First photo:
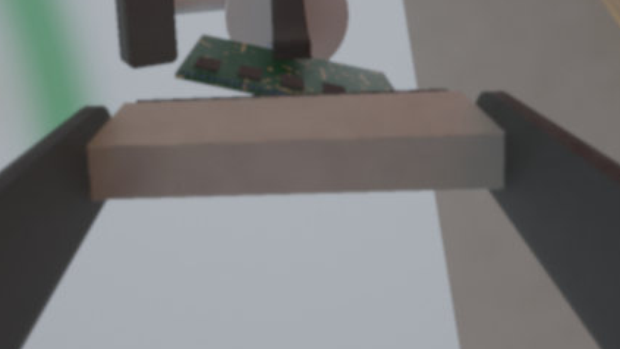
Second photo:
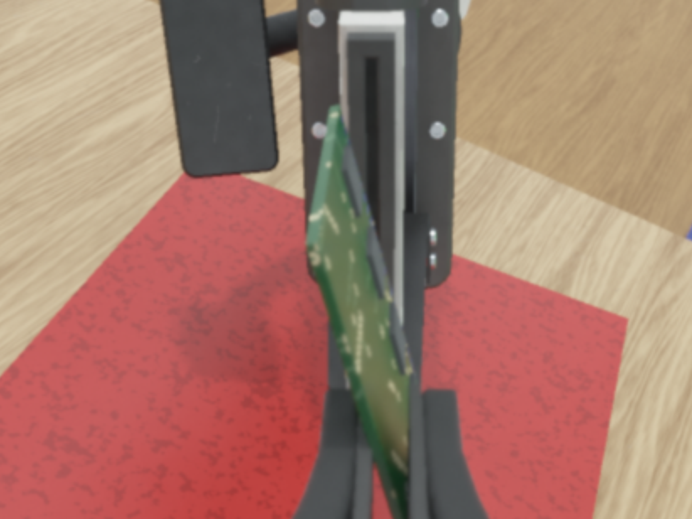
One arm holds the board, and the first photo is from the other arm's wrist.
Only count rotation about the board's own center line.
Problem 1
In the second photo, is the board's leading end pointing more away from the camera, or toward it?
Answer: Away

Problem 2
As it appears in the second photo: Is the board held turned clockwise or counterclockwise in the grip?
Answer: Counterclockwise
